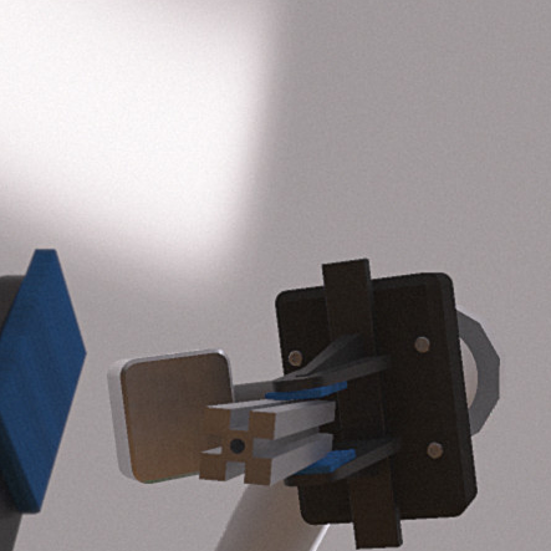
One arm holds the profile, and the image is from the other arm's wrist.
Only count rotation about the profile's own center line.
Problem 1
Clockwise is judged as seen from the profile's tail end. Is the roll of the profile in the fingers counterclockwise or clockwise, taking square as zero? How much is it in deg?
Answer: Counterclockwise, 11 degrees

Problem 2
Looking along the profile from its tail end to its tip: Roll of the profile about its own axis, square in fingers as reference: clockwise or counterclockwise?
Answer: Counterclockwise

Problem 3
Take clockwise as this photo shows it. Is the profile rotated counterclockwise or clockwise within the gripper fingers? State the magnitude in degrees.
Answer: Clockwise, 11 degrees

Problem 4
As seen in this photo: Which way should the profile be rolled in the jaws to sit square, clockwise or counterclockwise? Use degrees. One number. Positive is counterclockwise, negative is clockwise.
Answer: +11
